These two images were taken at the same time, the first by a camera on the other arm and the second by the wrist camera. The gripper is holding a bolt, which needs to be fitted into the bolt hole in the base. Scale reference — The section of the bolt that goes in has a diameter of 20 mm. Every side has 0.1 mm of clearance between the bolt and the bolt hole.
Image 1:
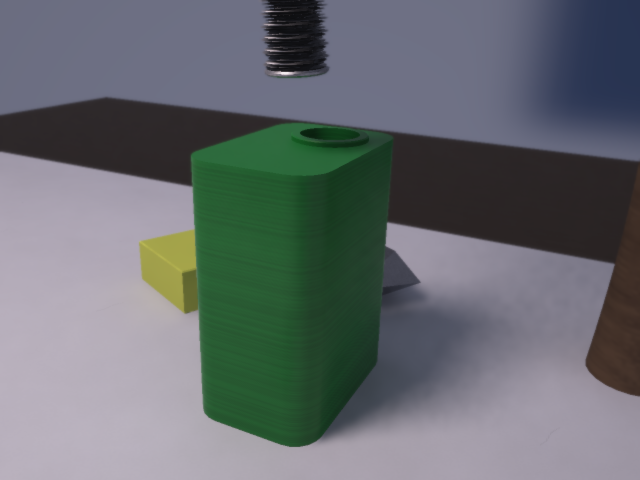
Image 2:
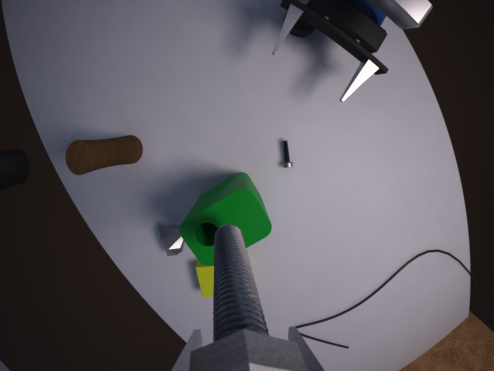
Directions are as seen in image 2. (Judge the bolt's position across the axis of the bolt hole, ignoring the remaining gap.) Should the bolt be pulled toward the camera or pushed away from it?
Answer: pushed
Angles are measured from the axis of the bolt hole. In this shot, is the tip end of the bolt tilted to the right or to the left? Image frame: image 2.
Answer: It's tilted to the left.
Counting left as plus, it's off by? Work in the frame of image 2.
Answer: -15.6 mm
